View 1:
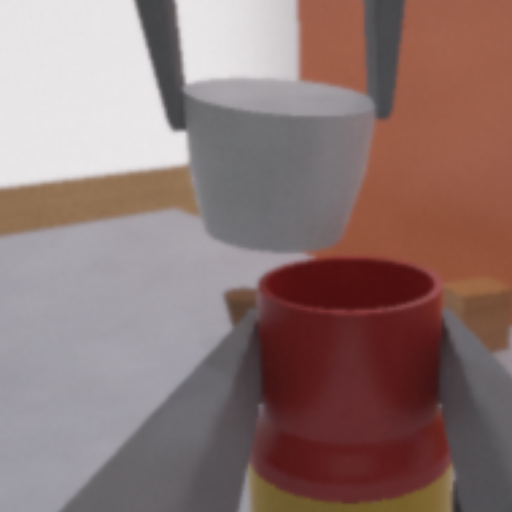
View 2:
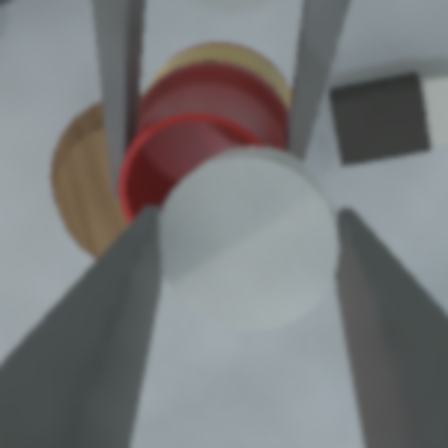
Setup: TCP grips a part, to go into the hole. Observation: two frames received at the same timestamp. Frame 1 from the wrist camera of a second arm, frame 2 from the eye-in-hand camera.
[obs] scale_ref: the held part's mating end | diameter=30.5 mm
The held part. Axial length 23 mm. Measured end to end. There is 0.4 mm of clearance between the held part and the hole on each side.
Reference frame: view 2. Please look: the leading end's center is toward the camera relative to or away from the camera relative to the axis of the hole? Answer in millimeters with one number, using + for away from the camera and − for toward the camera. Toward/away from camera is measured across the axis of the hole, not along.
-3.3
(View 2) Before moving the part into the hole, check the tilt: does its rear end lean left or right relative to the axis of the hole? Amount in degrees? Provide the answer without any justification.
left, 6 deg
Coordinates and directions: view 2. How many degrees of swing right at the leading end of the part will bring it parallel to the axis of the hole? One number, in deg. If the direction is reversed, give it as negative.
-6
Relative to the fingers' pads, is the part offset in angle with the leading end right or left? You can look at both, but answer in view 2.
right
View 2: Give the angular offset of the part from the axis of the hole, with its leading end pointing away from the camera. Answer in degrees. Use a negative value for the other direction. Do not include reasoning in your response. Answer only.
4
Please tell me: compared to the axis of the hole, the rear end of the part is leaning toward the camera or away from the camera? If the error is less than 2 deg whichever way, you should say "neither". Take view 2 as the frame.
toward
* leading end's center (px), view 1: (273, 228)
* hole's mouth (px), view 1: (350, 281)
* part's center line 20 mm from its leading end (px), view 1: (280, 115)
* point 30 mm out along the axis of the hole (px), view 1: (350, 115)
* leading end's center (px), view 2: (263, 208)
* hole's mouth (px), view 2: (199, 192)
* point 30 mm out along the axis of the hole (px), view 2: (182, 249)
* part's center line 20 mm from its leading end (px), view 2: (249, 240)
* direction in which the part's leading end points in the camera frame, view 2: [0.12, -0.31, 0.94]
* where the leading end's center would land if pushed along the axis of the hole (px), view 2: (264, 190)
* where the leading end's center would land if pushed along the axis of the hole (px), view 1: (275, 285)
